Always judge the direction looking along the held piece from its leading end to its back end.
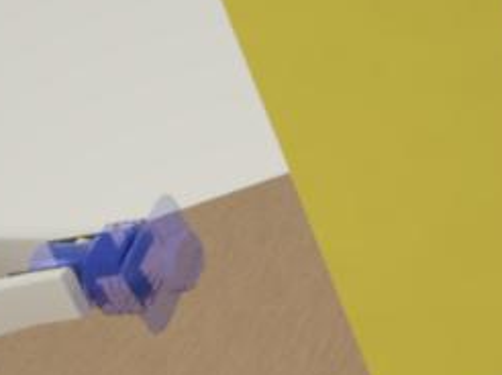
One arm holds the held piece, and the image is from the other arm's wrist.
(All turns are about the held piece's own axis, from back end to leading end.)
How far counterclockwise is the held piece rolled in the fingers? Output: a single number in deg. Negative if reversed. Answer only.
15
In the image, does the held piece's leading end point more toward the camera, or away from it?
toward
